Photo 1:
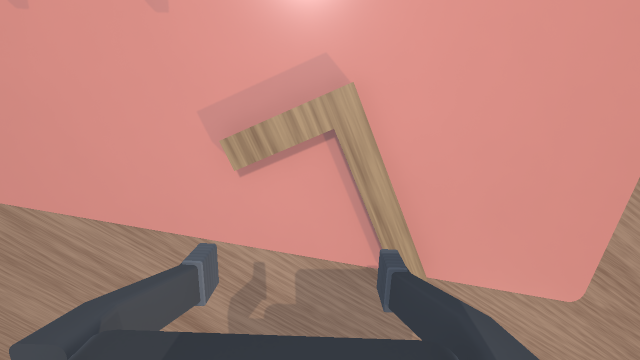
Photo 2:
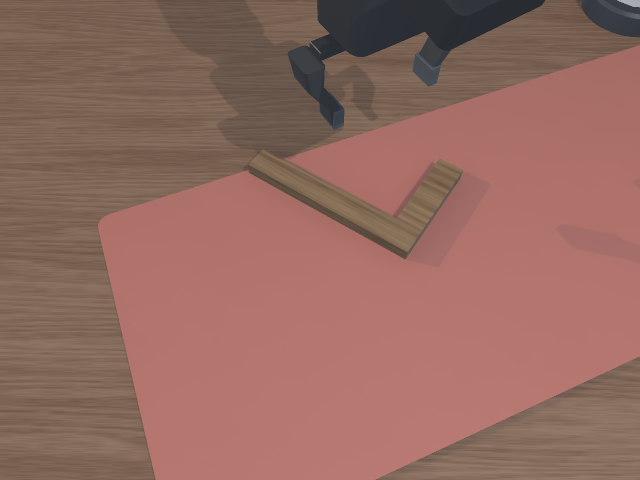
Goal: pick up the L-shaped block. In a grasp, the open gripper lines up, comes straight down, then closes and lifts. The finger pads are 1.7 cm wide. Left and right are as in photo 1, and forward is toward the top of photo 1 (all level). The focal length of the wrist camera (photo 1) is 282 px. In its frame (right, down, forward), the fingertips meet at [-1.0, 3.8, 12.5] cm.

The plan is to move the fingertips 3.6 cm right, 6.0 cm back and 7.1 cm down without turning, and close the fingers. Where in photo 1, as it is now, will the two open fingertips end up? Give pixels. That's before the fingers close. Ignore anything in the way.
[308, 286] and [404, 289]

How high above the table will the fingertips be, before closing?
0.8 cm

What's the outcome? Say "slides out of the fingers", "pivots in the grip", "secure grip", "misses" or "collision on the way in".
collision on the way in
